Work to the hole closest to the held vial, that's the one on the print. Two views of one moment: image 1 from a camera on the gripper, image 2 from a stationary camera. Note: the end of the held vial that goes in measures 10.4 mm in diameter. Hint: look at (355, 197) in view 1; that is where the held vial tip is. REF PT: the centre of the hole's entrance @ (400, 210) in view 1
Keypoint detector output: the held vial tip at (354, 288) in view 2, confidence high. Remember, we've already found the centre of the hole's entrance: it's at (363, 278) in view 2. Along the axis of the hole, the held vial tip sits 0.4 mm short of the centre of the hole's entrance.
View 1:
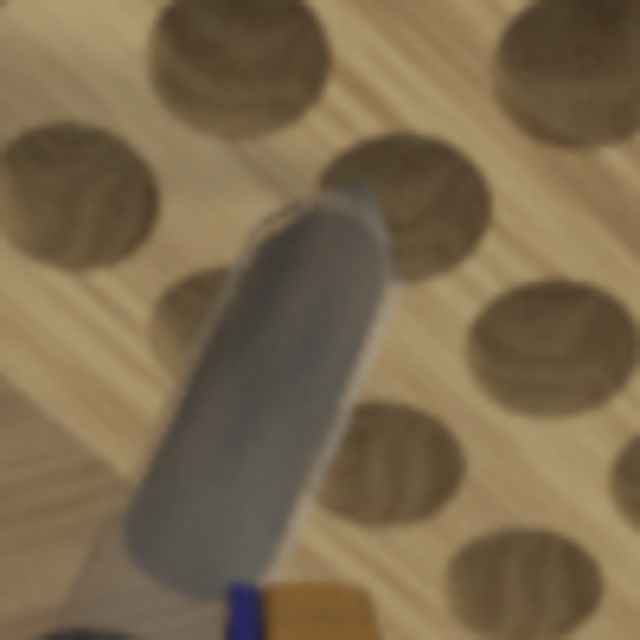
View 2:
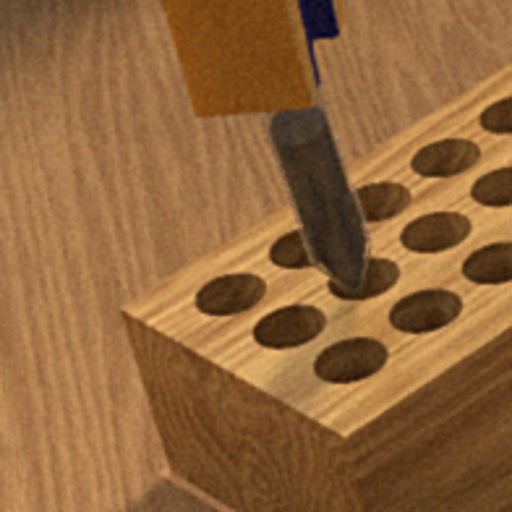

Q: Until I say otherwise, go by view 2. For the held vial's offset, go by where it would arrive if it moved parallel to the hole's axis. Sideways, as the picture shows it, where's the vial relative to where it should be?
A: Too far left
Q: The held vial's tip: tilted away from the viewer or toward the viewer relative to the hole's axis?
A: away
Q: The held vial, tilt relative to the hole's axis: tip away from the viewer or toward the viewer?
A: away
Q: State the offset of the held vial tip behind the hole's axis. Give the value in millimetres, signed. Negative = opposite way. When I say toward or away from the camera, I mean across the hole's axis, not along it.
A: -2.7
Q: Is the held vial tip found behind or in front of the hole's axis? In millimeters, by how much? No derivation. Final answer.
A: 2.7 mm in front
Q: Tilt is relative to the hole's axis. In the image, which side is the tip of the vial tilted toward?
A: Right
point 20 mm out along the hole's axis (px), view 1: (389, 395)
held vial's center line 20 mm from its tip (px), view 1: (274, 371)
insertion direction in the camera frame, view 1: [0.16, -0.70, 0.70]
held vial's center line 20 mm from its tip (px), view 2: (324, 201)
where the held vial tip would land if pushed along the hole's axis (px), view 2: (354, 290)
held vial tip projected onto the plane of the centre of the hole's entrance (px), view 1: (355, 193)
